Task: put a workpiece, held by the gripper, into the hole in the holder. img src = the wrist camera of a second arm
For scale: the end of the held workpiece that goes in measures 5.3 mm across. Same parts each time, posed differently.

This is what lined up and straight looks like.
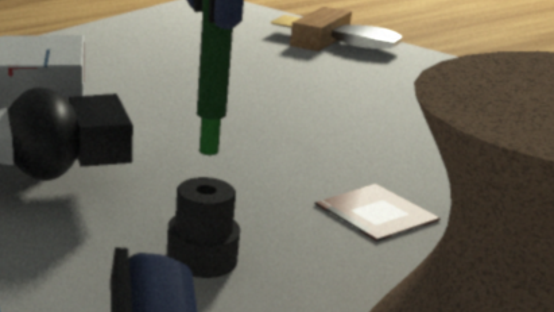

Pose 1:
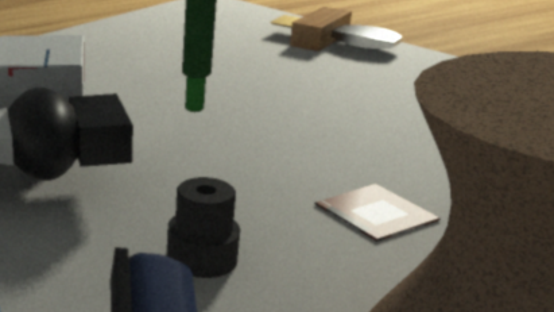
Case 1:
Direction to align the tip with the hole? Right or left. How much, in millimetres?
Right, 4.6 mm
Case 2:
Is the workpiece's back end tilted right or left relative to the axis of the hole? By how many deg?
0 degrees
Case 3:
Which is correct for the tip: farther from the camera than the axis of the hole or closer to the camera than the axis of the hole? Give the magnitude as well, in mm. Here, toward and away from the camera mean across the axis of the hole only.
Farther, 8.0 mm
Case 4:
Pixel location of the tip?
[194, 107]

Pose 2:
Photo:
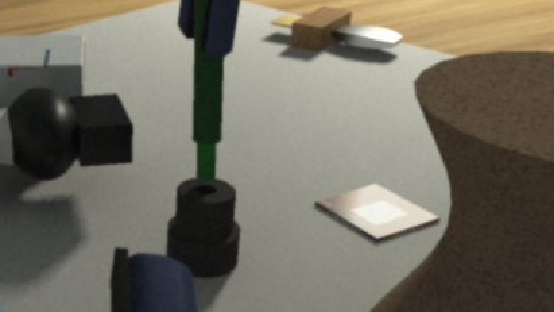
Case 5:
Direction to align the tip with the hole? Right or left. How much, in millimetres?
Right, 0.3 mm
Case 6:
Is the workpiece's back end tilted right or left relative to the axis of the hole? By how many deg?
Left, 2 degrees
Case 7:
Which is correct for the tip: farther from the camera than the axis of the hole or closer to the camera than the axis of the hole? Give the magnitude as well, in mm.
Farther, 3.6 mm
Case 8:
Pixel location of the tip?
[205, 176]

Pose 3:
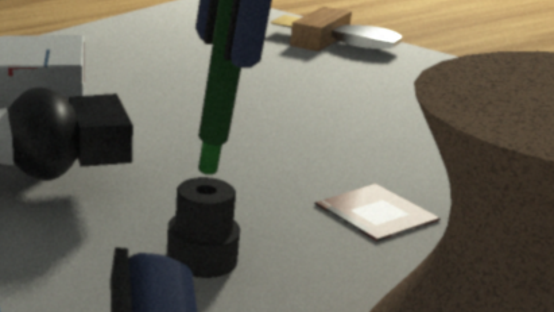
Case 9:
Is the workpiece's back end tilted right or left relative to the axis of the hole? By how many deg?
Right, 4 degrees
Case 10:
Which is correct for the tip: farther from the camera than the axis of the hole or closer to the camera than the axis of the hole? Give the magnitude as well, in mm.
Closer, 1.8 mm
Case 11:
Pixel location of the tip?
[207, 169]

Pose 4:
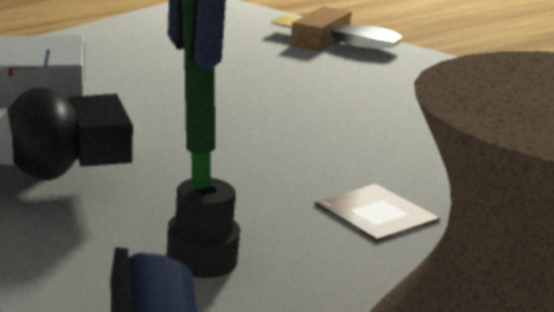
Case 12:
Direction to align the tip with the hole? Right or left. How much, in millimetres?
Right, 1.5 mm
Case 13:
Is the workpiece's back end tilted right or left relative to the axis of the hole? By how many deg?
Left, 4 degrees
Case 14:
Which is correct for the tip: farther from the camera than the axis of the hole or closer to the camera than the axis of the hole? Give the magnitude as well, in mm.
Farther, 0.2 mm
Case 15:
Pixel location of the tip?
[201, 184]

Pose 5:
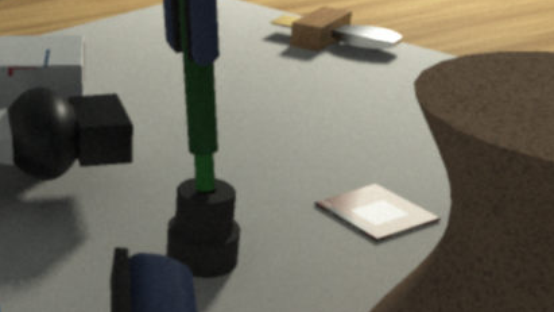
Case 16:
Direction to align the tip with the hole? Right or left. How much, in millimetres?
Right, 0.2 mm
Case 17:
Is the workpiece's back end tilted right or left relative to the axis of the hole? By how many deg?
Left, 6 degrees
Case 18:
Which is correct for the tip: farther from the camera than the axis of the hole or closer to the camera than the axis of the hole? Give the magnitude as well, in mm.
Closer, 1.4 mm
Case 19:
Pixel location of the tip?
[205, 187]

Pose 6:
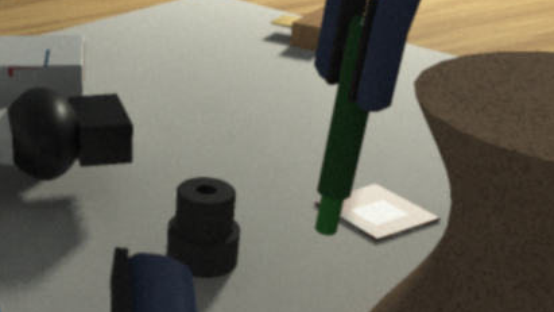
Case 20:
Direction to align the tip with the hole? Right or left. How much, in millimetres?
Left, 30.9 mm
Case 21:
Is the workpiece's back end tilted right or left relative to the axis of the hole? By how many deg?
Right, 3 degrees
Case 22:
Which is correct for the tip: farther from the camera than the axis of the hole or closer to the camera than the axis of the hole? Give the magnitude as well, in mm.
Closer, 16.4 mm
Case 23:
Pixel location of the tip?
[325, 230]

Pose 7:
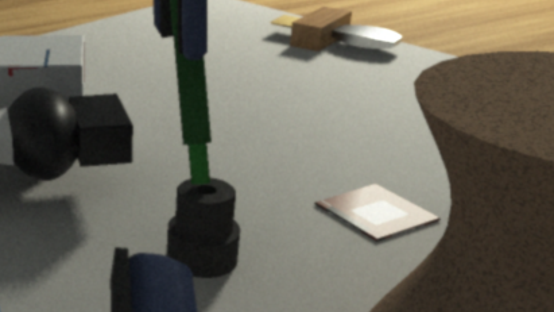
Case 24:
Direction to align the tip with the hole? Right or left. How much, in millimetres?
Right, 1.6 mm
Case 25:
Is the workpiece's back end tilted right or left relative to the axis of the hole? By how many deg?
Left, 9 degrees
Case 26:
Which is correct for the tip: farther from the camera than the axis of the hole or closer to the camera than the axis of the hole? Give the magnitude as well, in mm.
Farther, 0.7 mm
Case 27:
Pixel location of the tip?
[200, 183]
